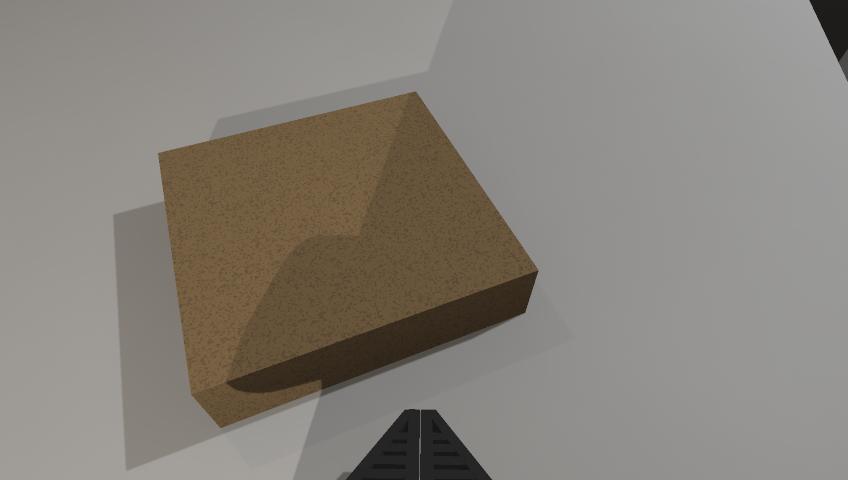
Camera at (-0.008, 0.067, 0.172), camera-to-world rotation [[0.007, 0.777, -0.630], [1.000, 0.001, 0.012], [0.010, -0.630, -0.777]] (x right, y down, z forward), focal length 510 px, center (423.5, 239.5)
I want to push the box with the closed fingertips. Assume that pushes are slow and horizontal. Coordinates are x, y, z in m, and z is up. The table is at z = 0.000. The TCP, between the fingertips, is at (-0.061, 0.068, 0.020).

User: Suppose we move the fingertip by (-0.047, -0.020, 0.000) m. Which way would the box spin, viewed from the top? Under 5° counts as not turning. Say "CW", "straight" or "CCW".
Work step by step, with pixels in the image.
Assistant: The push goes from (420, 424) to (363, 291).
In the image, it goes mostly up.
The center of mass is at (335, 230). Projected to the push's height, it's at (333, 220).
The push's line passes through the center of mass.
Pushing up, through the center of mass, slides it with almost no turn.
Answer: straight

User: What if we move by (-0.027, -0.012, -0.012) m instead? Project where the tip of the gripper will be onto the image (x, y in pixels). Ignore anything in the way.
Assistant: (384, 357)

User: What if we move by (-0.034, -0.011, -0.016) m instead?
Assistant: (389, 345)
